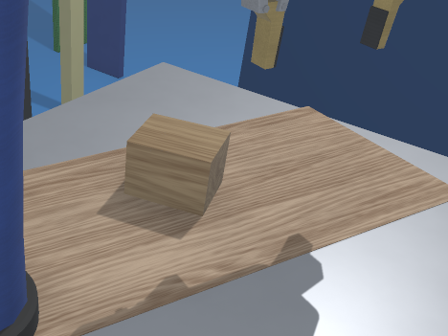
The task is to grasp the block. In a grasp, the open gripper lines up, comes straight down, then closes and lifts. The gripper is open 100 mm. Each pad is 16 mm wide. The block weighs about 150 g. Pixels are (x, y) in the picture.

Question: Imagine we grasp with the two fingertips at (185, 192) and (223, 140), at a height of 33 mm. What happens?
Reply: It's held firmly, and lifts cleanly.
